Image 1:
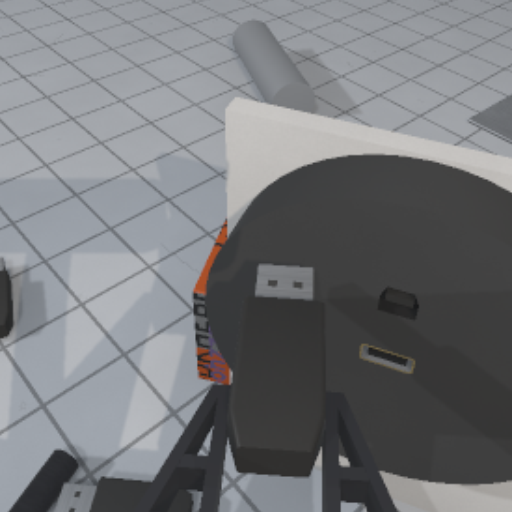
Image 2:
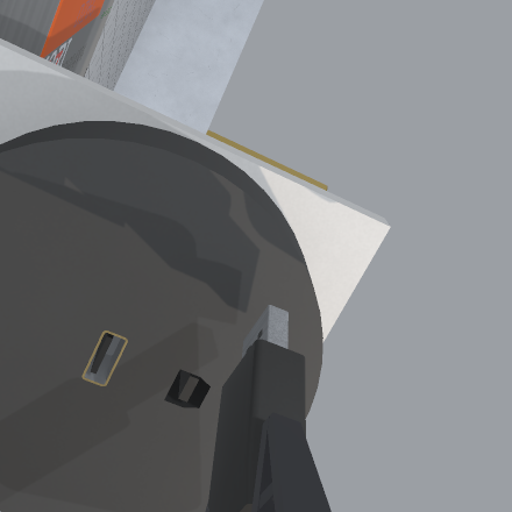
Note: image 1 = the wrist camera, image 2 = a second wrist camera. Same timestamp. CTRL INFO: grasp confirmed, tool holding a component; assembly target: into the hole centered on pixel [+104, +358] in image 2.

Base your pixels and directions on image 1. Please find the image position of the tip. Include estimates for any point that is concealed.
(285, 272)
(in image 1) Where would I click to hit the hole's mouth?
(386, 358)
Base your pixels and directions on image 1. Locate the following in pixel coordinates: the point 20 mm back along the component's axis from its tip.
(281, 346)
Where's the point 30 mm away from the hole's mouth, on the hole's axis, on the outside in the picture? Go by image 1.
(354, 473)
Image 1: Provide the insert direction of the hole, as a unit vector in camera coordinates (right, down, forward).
[0.35, -0.55, 0.76]
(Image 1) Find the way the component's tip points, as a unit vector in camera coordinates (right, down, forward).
[0.05, -0.57, 0.82]
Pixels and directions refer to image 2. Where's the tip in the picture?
(265, 326)
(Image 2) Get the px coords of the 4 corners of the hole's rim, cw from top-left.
(105, 331), (126, 340), (104, 385), (83, 377)
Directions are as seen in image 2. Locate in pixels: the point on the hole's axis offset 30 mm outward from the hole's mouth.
(77, 450)
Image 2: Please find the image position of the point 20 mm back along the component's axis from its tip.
(260, 405)
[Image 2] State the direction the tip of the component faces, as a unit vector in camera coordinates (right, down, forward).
[0.05, -0.57, 0.82]
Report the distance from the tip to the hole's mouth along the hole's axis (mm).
7
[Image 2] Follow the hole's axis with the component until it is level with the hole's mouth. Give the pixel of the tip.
(263, 311)
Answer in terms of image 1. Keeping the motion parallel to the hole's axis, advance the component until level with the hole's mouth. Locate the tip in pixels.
(295, 252)
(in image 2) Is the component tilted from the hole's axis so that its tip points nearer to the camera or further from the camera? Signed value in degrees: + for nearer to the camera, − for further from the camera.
17
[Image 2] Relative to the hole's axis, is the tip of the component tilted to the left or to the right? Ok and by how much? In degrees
4° right
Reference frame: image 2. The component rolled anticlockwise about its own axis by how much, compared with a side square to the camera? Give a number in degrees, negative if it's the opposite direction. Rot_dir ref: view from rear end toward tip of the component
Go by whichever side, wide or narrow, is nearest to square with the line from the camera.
-24
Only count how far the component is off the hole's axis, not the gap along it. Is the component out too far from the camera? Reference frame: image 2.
No
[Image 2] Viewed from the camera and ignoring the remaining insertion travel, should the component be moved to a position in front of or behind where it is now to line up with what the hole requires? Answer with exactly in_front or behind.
behind
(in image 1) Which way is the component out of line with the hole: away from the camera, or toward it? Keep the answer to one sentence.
It is out of line toward the camera.
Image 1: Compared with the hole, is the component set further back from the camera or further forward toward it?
Further forward
